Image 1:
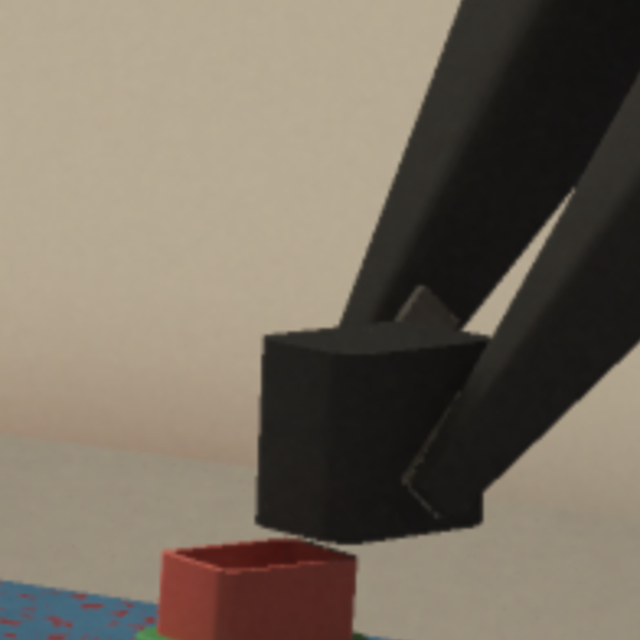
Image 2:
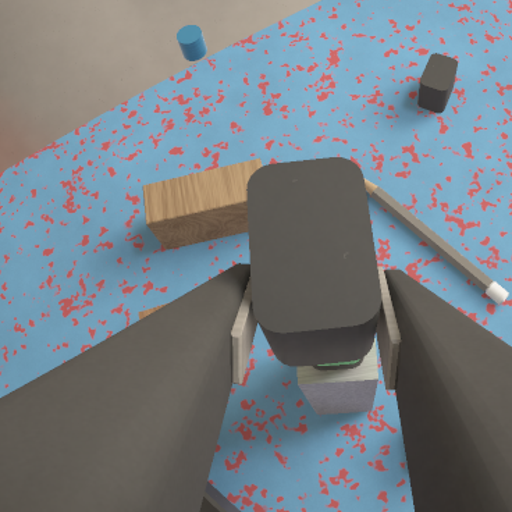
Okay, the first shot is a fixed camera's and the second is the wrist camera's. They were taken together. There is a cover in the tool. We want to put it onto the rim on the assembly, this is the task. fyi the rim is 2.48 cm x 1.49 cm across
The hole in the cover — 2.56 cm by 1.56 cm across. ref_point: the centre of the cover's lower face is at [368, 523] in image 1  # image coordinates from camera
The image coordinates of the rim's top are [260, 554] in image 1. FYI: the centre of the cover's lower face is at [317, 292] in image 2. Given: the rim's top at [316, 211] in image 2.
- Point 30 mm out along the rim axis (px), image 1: [274, 338]
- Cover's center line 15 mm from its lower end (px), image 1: [373, 417]
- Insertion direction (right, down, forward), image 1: [-0.04, 0.98, 0.19]
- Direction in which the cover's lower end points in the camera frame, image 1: [-0.01, 0.98, 0.18]
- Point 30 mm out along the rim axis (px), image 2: [304, 137]
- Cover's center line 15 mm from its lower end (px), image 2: [314, 264]
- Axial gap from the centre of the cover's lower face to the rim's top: 3 mm
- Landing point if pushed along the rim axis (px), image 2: [318, 296]
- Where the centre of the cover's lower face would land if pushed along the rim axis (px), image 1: [367, 543]
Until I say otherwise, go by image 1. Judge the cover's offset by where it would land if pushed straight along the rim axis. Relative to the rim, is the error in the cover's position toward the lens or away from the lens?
Away from the lens
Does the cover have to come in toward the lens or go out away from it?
in
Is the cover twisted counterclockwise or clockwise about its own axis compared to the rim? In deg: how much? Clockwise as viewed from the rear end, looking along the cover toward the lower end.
3° counterclockwise
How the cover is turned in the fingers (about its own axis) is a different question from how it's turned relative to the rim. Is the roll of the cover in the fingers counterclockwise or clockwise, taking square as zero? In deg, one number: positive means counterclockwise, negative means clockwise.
8
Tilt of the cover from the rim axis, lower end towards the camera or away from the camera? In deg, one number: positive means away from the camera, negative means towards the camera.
0
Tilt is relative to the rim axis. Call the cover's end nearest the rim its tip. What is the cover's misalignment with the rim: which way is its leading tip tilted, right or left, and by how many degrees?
Right, 2 degrees
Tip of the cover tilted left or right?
Right
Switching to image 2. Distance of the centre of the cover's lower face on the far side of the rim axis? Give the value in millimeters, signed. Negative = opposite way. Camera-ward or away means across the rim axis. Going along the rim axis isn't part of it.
-19
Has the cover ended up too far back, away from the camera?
No
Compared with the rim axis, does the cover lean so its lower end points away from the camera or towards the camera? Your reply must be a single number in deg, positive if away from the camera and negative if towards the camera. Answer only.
-1
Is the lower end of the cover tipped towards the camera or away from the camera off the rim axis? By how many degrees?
1° towards
